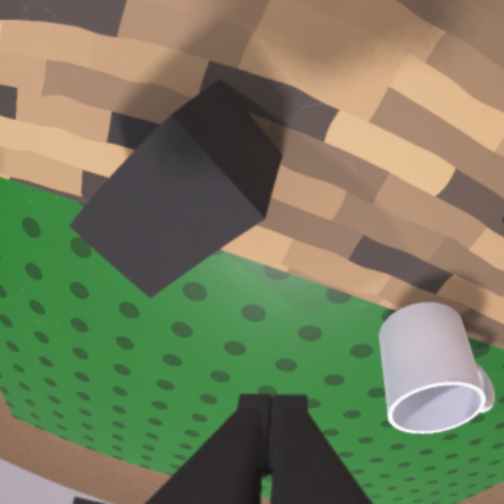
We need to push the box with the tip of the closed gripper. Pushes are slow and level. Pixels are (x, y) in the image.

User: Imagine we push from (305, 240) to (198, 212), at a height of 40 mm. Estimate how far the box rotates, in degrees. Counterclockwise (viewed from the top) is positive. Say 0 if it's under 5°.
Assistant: -32
